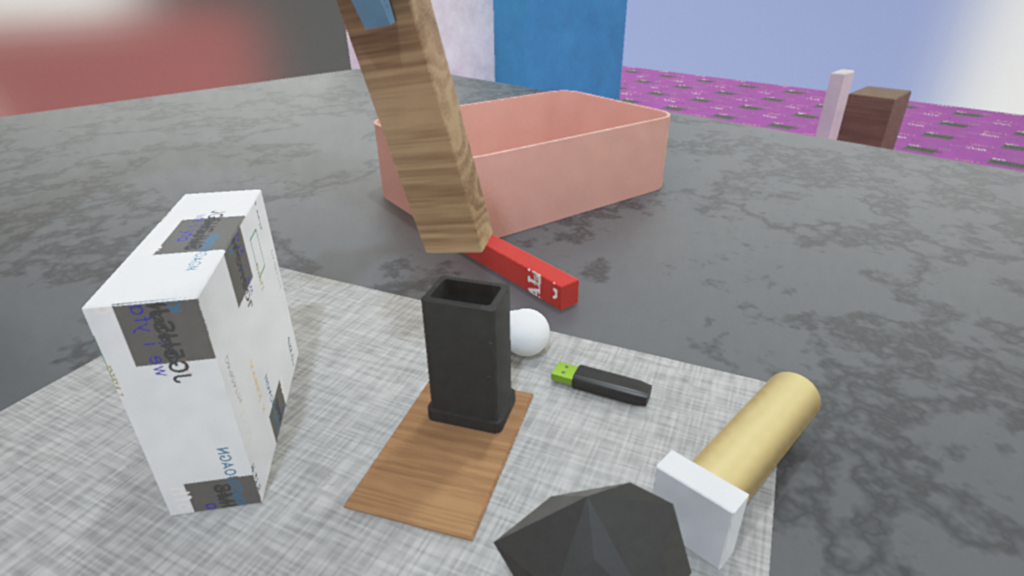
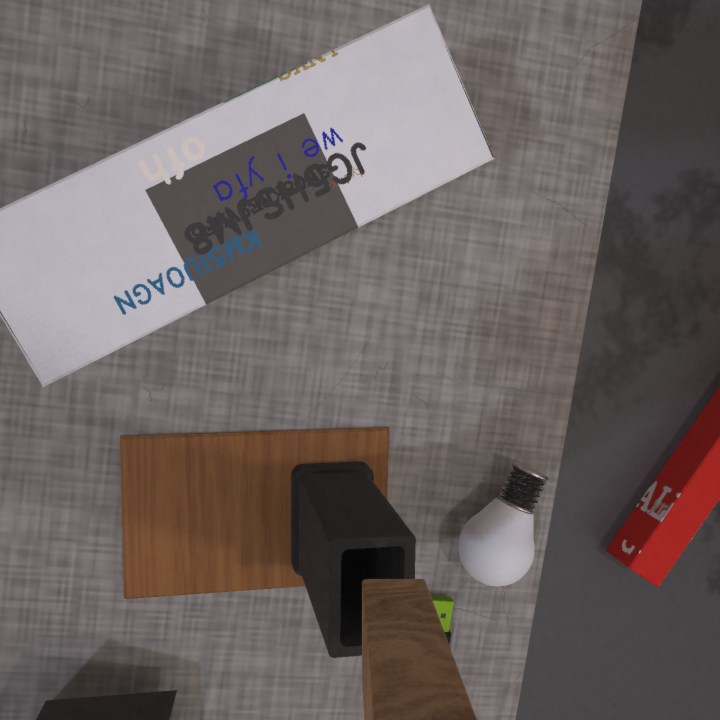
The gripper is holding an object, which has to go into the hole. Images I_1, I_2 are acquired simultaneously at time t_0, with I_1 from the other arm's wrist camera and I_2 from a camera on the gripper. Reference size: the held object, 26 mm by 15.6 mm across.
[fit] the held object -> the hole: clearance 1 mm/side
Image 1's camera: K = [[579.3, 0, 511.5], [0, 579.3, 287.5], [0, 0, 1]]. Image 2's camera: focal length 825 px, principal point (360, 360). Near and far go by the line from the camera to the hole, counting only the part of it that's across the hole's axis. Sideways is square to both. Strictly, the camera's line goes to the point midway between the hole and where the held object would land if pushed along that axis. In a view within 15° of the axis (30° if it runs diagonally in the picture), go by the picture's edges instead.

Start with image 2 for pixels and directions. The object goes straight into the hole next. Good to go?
Not yet. Swing the object's back end 6° right and 13° away from the camera, pivoting on its tip. Move the object 0.8 mm left and 1.4 mm away from the camera. Then guide it straight in.
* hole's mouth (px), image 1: (466, 291)
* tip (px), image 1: (460, 243)
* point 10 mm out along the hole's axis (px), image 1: (465, 271)
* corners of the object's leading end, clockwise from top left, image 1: (440, 234), (491, 233), (481, 252), (428, 253)
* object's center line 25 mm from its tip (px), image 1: (443, 191)
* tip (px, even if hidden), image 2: (393, 631)
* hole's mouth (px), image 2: (372, 596)
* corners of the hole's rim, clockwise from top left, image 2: (341, 549), (404, 545), (402, 642), (340, 647)
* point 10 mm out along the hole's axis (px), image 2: (380, 612)
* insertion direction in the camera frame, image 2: [-0.21, -0.15, 0.97]
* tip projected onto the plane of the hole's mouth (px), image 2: (372, 591)
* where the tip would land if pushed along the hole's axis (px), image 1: (462, 291)
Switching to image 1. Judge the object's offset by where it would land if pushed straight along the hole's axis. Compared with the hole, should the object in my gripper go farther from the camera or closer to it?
It should go closer to the camera.
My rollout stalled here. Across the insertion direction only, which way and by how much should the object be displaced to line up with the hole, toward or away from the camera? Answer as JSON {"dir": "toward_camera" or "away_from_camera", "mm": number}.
{"dir": "toward_camera", "mm": 0.7}
